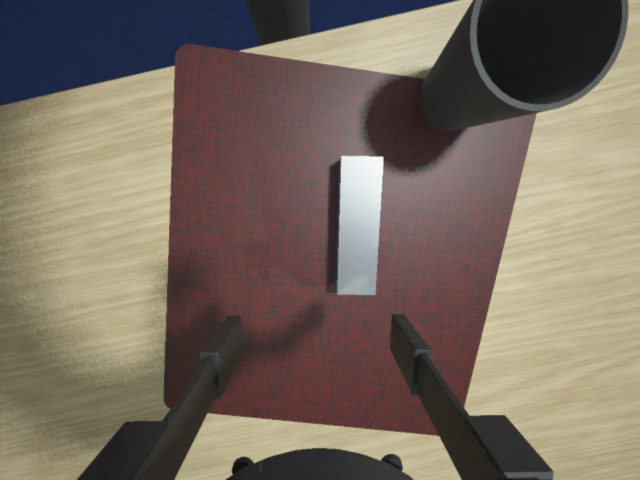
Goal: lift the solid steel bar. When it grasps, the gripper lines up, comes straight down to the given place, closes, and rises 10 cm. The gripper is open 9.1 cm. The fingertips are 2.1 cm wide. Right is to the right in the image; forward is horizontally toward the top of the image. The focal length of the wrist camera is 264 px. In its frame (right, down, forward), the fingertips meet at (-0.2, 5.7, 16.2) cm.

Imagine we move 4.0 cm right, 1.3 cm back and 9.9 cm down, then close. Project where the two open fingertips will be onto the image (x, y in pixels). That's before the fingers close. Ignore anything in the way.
(310, 294) and (401, 293)

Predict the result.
It swings in the fingers, since they grip too far from its center of mass.

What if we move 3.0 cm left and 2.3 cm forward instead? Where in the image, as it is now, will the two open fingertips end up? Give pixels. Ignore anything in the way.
(189, 298) and (342, 296)

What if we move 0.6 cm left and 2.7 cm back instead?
(234, 374) and (378, 372)

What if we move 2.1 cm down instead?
(250, 318) and (382, 317)

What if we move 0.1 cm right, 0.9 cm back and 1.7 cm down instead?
(251, 334) and (384, 332)

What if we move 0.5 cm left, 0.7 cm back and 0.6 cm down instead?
(237, 339) and (380, 338)

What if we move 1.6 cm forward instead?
(240, 309) and (391, 307)

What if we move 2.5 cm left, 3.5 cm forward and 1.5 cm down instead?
(207, 272) and (348, 271)

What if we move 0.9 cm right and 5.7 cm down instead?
(272, 298) and (382, 297)
